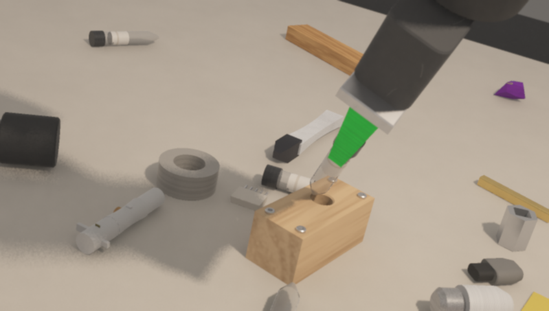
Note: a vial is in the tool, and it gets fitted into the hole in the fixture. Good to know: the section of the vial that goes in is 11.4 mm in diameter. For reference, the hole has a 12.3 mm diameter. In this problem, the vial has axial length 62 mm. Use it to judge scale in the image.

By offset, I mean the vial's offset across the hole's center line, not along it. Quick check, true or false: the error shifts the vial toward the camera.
False
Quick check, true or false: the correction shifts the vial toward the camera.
True
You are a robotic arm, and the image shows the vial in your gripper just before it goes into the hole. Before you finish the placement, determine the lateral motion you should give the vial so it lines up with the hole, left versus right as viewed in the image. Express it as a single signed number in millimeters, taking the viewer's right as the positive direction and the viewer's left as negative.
+5.2 mm
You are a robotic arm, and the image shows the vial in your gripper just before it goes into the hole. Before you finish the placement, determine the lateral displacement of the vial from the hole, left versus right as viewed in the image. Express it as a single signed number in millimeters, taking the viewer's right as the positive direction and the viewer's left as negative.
-5.2 mm
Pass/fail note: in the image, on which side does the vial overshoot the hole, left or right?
Left
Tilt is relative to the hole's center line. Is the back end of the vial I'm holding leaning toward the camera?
Yes.
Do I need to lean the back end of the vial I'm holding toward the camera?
No.
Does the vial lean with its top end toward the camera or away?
toward
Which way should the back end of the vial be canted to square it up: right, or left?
It should be canted left.
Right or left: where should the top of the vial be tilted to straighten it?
left
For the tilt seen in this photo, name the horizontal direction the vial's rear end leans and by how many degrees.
Right, 11°
